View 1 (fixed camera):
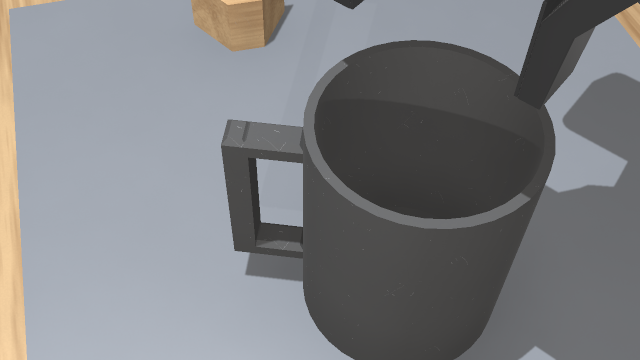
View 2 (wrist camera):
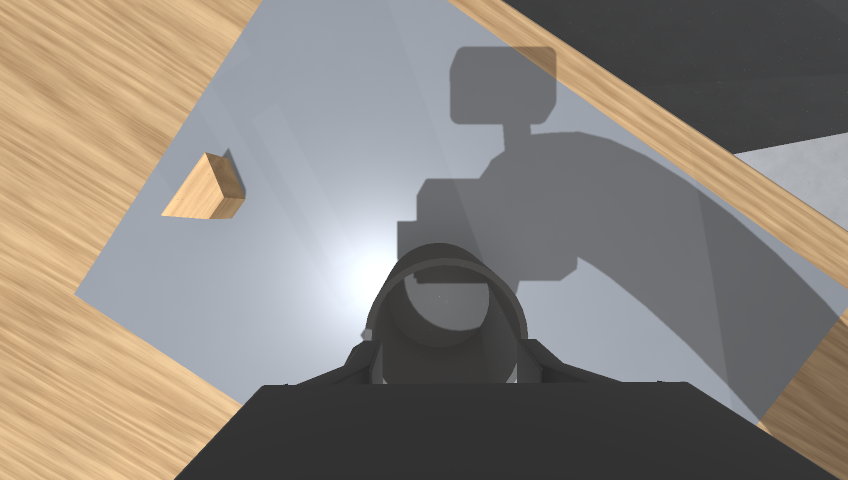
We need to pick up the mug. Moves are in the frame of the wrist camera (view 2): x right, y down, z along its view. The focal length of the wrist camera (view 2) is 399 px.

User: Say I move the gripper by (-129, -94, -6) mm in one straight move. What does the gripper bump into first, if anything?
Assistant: Nothing

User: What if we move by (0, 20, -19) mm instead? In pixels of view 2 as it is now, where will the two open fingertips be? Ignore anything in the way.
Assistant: (376, 436) and (529, 435)

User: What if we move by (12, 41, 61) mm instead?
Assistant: (415, 403) and (512, 403)

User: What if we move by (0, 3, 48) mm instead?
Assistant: (392, 339) and (495, 339)

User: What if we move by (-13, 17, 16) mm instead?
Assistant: (356, 389) and (478, 388)
